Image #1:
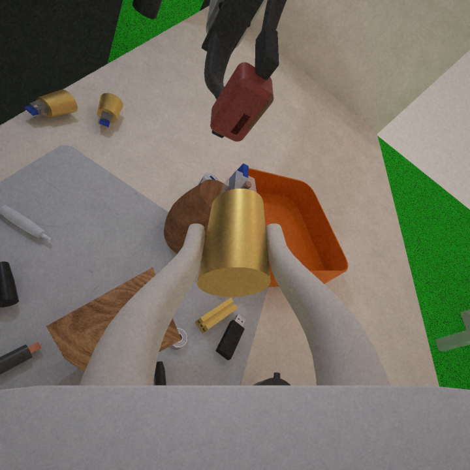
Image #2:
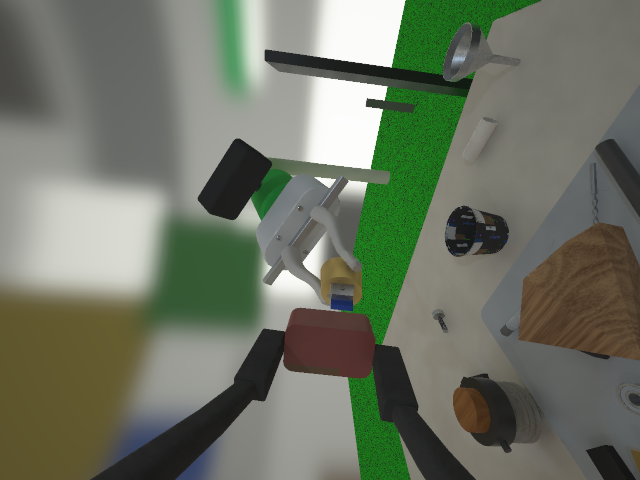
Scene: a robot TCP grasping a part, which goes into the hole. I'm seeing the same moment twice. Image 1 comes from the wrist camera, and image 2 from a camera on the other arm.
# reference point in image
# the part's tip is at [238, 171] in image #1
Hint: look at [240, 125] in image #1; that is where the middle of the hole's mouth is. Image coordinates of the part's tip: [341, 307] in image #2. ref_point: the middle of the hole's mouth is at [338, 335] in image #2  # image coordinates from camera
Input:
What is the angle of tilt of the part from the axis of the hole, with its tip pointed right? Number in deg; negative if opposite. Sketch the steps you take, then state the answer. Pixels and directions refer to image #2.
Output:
Tip at [341, 307]
50 mm back along its center line: [341, 275]
If it were straight, that would be at [338, 276]
The difference has a component of 2.4 px right
At about 1.34 px/mm, that's 2.4 / 1.34 = 1.8 mm
Its rear end leans asin(1.8 / 50) = 2° that way, so its tip points left
Answer: -2

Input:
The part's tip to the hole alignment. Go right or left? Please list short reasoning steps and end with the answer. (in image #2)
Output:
Tip at [341, 307], hole at [338, 335]
Gap along the axis ≈ 29.5 mm
Pushed straight in, it lands at [345, 338]
Its miss has a component of 6.3 px right
Scale that way ≈ 2.27 px/mm
Offset = 6.3 / 2.27 = 2.8 mm
Answer: Left

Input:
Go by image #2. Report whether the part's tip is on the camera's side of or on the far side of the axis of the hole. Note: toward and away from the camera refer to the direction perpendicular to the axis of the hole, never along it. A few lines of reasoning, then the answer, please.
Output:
Image #2: tip at [341, 307], hole at [338, 335]
Image #1: tip at [238, 171], hole at [240, 125]
Let g be the gap along the axis, d the offset away from image #2's camera, and s the offset to the right in image #2
s ≈ 2.8 mm
In image #2 it looks 14.3 mm out along the axis: 0.53 g - 0.85 d + 0.02 s = 14.3
In image #1 it looks 20.7 mm out along the axis: 0.62 g + 0.53 d + 0.58 s = 20.7
Solving: g = 29.4 mm, d = 1.6 mm
Answer: Far side

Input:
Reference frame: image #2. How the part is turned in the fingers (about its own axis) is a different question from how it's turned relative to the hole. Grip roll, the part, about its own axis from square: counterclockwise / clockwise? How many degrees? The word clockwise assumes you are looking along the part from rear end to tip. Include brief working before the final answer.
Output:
Across its tip, its midline runs from [331, 306] to [352, 308]
Square in the fingers, that would run from [333, 301] to [350, 313]
So it's rolled about 32° clockwise
Answer: Clockwise, 32°

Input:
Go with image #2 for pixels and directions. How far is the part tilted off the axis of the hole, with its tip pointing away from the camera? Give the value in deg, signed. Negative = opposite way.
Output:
1
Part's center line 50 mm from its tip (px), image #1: [233, 268]
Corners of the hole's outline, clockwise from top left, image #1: [244, 114], [250, 117], [236, 135], [230, 132]
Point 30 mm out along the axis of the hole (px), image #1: [240, 167]
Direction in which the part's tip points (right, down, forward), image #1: [0.04, -0.86, 0.51]
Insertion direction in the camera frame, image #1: [0.01, -0.85, 0.53]
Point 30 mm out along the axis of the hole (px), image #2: [336, 304]
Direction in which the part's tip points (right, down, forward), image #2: [-0.07, 0.22, -0.97]
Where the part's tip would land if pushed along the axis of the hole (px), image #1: [239, 130]

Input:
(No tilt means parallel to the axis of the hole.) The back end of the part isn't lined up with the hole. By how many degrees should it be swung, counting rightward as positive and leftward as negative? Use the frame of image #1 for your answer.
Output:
+2°

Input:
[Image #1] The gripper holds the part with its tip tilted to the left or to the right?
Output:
The tip is tilted to the right.
